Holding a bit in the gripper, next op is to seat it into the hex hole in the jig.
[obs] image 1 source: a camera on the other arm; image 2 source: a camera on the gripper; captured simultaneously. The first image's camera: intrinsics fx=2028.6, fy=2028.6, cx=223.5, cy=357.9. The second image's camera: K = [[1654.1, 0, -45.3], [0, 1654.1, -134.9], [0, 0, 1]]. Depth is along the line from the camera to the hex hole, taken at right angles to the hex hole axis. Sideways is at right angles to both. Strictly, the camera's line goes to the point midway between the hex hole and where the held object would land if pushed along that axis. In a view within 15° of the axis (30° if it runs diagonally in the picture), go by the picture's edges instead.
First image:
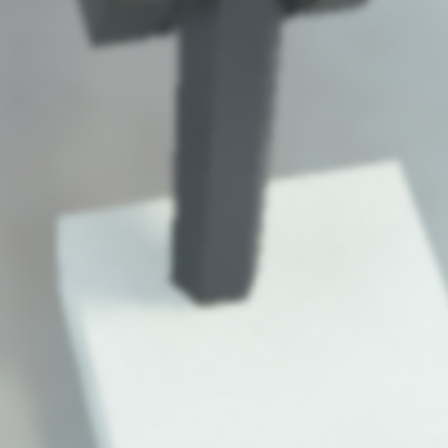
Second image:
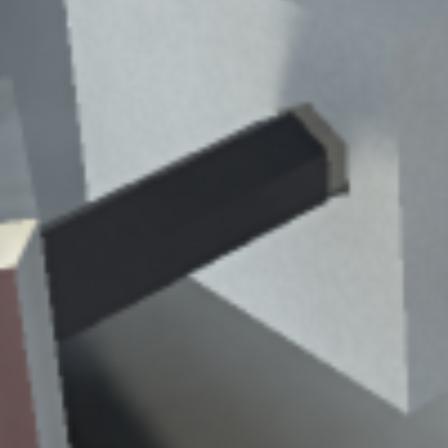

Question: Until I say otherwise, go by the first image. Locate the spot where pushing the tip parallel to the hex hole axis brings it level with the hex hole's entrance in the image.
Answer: x=214, y=273
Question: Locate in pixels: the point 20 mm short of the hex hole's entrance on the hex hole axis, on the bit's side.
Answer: x=223, y=132
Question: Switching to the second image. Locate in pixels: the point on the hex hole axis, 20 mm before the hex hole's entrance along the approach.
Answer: x=119, y=249
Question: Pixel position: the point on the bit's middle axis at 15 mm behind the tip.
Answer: x=156, y=229
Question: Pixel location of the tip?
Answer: x=299, y=157
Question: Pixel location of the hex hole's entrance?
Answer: x=312, y=151
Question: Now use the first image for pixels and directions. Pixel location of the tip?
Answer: x=215, y=265
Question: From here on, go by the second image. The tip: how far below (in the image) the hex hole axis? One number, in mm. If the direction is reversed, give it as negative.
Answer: 0
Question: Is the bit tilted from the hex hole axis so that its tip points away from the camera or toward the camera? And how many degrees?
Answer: 0°
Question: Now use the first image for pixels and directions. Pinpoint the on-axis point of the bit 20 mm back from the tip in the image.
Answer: x=224, y=123
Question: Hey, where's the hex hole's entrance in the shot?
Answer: x=214, y=272
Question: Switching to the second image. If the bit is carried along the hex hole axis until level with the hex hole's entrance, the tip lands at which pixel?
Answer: x=311, y=151
